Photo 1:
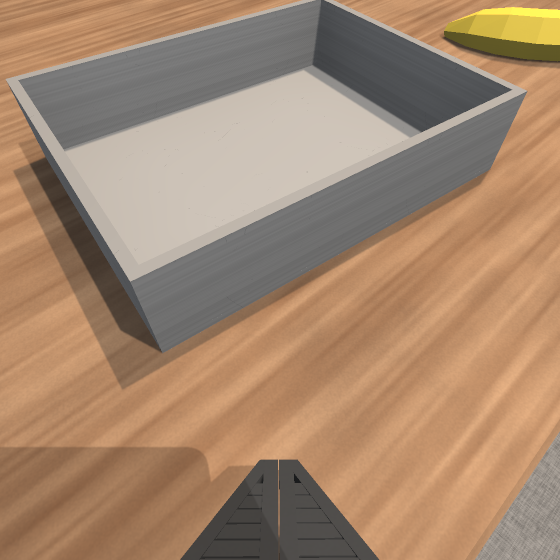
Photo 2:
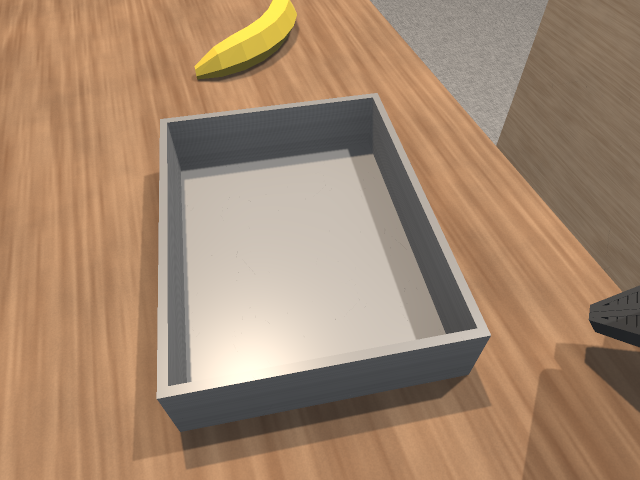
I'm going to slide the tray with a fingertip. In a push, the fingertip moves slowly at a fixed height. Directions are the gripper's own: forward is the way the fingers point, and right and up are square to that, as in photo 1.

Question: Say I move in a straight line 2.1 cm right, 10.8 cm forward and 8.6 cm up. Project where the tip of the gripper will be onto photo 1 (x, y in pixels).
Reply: [325, 128]

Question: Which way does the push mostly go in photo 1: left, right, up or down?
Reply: up

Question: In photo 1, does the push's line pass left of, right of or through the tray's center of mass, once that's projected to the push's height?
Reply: Right of it

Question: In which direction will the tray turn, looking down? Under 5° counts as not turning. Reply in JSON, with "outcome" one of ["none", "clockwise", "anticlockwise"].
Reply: {"outcome": "anticlockwise"}
